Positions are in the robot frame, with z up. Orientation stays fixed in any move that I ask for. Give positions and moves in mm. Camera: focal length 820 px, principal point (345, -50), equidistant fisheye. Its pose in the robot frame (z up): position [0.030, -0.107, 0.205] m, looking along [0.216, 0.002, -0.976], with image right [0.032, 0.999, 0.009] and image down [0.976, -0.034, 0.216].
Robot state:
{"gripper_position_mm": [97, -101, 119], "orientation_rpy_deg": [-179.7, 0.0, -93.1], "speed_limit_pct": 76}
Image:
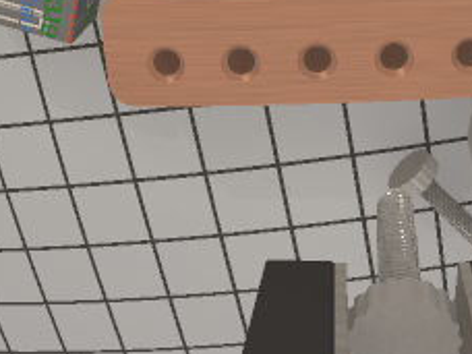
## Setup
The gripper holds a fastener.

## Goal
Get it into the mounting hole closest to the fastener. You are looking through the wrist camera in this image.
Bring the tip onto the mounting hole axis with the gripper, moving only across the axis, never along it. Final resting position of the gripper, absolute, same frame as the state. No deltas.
[95, -97, 119]
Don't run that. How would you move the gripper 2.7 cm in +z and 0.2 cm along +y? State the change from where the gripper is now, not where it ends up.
[0, 2, 27]
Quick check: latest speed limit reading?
76%
